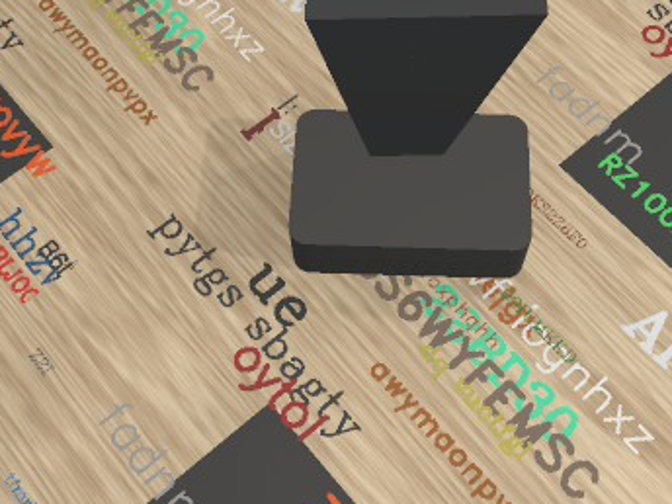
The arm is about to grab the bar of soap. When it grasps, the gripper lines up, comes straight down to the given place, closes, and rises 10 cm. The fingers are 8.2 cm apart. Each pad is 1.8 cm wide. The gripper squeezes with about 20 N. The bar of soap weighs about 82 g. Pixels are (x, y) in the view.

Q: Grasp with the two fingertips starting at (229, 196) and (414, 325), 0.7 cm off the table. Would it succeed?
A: No.
